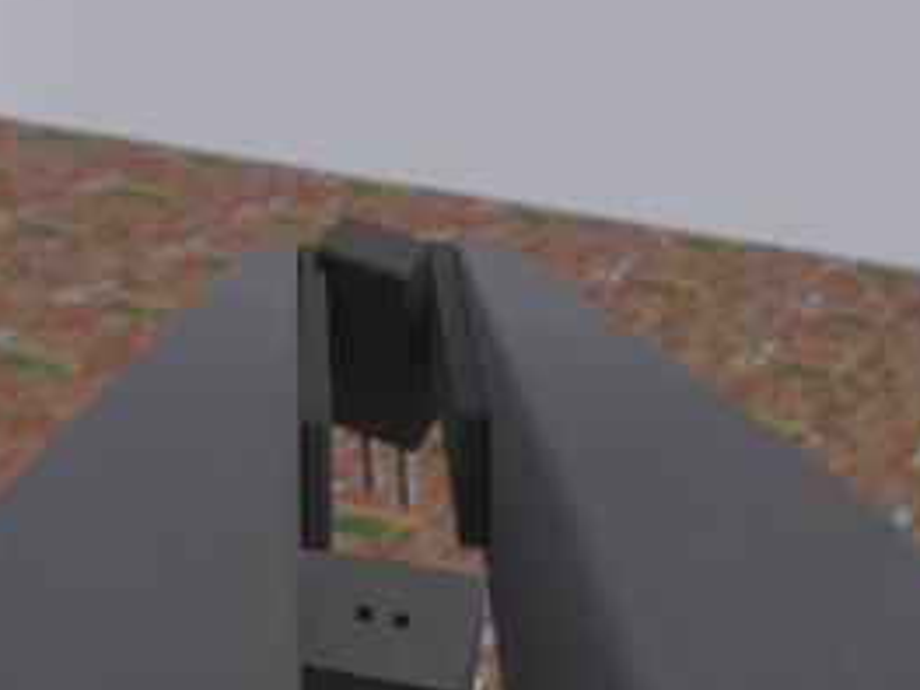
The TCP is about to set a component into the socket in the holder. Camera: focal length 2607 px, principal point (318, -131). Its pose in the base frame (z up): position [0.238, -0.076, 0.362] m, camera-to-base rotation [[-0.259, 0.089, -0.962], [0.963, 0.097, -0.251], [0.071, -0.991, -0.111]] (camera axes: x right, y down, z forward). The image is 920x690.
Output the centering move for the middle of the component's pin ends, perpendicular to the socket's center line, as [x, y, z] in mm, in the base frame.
[1.3, 0.0, -0.7]
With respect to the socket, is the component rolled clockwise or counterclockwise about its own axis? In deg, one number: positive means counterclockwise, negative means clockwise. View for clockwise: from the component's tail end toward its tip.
-15
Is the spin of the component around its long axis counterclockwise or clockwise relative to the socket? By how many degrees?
15° clockwise
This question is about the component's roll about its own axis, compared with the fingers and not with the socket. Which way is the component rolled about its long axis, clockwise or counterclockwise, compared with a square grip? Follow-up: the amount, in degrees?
28° clockwise
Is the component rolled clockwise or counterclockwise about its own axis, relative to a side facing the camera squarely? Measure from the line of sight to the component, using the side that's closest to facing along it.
Clockwise
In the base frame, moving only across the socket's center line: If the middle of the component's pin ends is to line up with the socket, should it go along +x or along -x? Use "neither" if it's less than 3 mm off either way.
neither
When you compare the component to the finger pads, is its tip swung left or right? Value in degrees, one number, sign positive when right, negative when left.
3
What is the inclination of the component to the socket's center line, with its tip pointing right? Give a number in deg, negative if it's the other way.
3
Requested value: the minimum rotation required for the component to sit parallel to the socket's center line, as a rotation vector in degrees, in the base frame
[-2, -3, 1]
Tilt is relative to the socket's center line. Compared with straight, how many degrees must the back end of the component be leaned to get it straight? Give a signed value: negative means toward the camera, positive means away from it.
+2°
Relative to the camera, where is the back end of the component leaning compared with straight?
Toward the camera
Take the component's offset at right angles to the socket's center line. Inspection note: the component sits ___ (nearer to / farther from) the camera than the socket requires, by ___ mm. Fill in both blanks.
Farther from, 1.5 mm
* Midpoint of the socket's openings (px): (382, 616)
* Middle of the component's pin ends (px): (389, 496)
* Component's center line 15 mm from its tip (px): (379, 335)
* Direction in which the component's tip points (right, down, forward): [0.06, 0.81, 0.59]
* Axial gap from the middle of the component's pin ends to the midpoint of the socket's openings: 10.1 mm
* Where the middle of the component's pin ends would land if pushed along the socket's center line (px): (388, 599)
